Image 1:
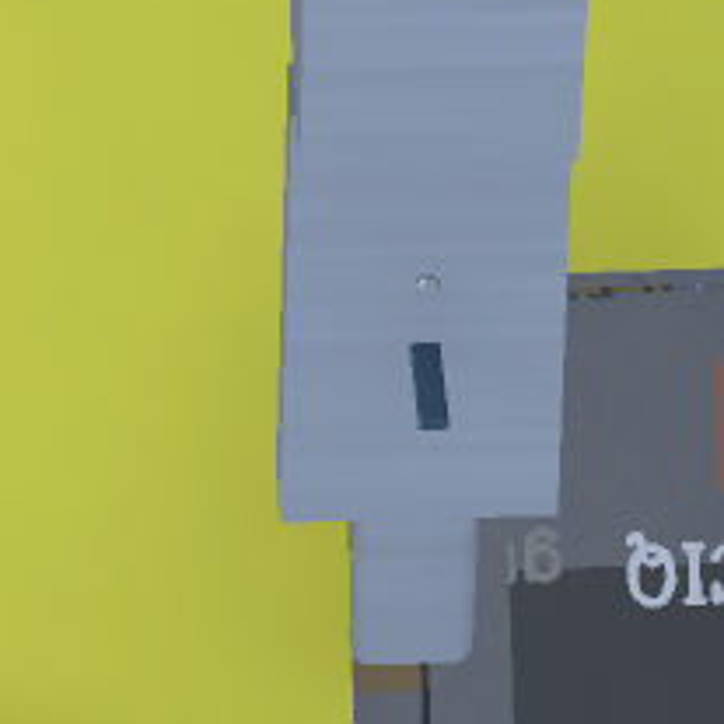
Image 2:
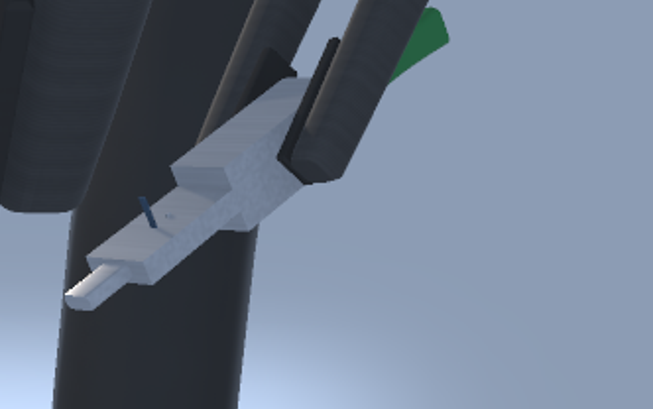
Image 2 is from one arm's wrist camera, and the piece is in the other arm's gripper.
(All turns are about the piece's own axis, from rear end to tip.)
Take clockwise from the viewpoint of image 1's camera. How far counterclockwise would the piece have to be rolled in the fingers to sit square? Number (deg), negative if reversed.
-4
